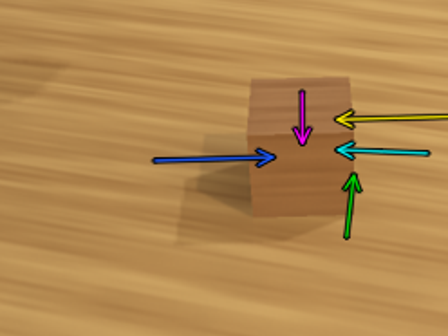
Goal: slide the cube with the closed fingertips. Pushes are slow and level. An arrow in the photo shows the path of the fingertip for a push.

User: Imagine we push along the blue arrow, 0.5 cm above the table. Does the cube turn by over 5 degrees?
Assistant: Yes.
